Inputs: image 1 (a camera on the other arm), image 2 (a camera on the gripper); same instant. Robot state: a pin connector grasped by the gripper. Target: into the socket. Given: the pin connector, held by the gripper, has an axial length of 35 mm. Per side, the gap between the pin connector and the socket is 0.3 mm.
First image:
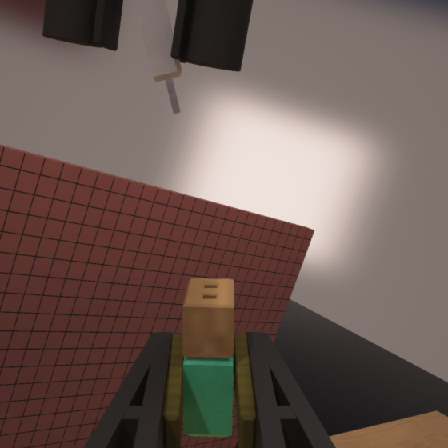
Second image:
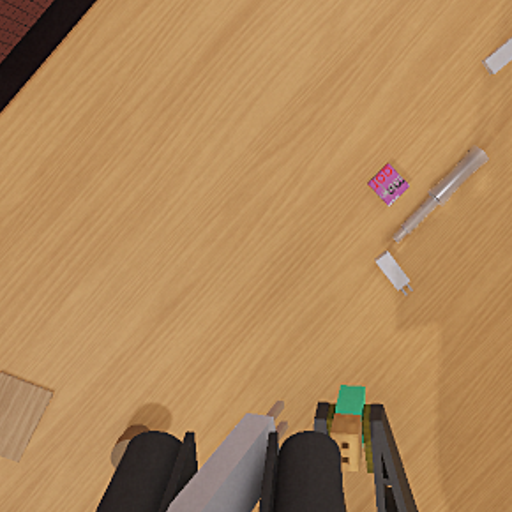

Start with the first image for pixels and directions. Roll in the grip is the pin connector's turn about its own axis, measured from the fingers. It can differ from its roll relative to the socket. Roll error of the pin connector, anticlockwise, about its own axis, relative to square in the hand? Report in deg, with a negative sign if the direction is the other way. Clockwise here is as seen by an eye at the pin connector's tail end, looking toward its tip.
9

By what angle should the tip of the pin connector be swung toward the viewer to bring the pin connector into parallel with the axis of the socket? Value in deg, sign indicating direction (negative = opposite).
-2

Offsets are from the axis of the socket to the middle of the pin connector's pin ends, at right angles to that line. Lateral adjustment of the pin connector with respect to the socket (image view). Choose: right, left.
Right

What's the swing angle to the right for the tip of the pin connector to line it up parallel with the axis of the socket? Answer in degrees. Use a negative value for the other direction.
-14

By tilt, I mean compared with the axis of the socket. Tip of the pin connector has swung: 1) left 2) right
2

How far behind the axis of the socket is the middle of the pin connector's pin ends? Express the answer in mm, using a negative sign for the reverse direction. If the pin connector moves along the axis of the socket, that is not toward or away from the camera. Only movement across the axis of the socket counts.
35.5

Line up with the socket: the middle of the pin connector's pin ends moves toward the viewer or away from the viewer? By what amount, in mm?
Toward, 35.5 mm
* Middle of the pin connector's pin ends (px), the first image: (176, 113)
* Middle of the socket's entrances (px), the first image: (210, 290)
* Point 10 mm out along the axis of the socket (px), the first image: (210, 232)
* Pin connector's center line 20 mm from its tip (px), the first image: (153, 18)
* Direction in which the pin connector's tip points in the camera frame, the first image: [0.23, 0.95, 0.21]
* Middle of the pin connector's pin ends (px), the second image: (283, 413)
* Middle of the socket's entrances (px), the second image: (345, 453)
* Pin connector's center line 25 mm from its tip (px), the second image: (217, 502)
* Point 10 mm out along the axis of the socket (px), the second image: (340, 480)
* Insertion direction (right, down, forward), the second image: [0.17, -0.32, 0.93]
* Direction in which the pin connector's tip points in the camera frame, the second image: [0.39, -0.30, 0.87]
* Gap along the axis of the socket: 28.1 mm
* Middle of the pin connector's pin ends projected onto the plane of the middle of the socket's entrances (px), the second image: (307, 344)
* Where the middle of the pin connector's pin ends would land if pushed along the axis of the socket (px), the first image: (178, 237)

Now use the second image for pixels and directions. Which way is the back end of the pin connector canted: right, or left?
It's canted left.

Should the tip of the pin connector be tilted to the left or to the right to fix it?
The tip should be tilted to the left.
